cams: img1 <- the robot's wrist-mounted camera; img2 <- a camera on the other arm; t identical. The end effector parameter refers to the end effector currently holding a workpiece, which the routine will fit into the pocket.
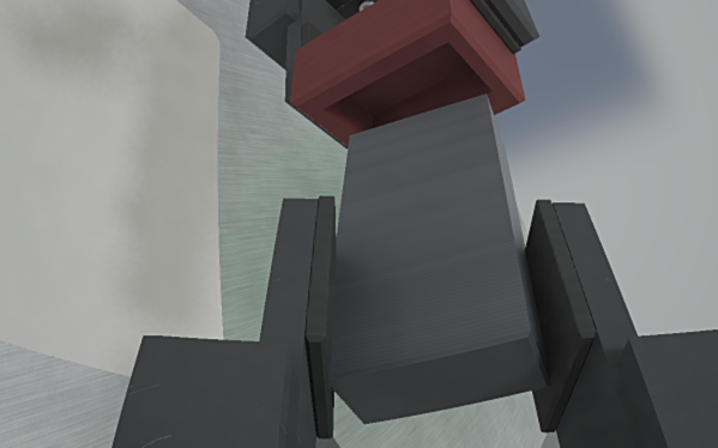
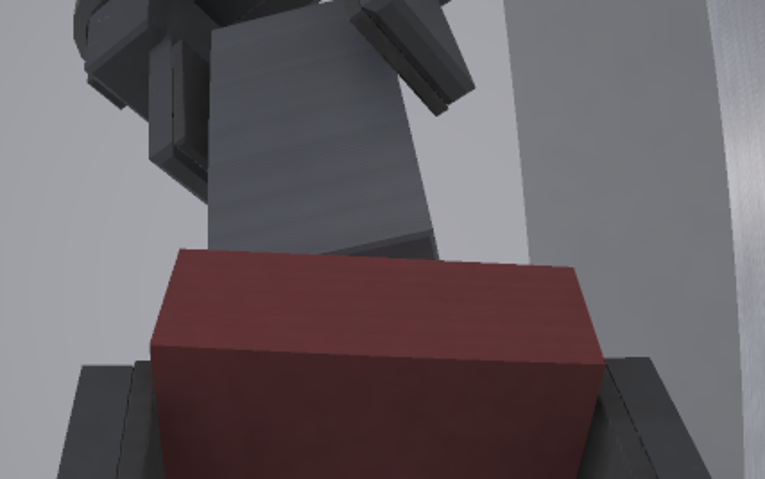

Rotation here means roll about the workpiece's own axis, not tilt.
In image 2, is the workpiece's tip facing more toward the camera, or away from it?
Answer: toward
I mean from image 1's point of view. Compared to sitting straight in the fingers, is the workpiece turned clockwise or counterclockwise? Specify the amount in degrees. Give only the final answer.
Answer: counterclockwise, 24°
